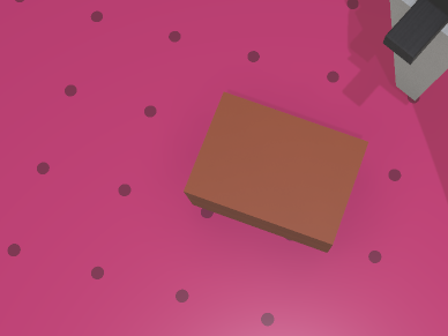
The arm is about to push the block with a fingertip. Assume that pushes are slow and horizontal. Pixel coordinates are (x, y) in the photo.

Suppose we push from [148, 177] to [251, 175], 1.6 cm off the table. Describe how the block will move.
It slides along with almost no turn.
